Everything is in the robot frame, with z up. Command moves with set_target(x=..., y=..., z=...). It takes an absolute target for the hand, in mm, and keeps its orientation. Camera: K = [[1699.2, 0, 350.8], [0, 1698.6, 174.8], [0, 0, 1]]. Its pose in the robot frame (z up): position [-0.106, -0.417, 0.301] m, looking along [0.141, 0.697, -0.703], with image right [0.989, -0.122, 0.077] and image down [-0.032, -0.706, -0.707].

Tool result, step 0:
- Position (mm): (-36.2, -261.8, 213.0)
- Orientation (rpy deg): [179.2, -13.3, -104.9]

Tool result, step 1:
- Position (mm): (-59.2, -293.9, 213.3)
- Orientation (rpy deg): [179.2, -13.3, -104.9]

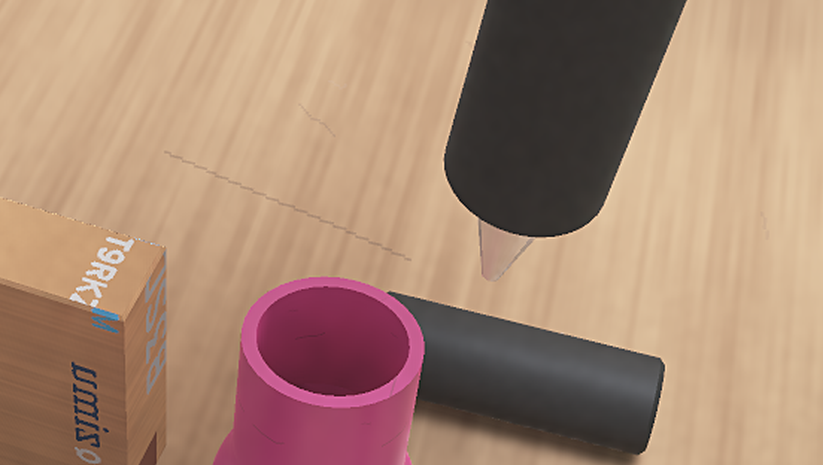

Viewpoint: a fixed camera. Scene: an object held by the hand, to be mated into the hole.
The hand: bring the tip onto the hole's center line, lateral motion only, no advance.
set_target(x=-76.3, y=-290.1, z=213.6)
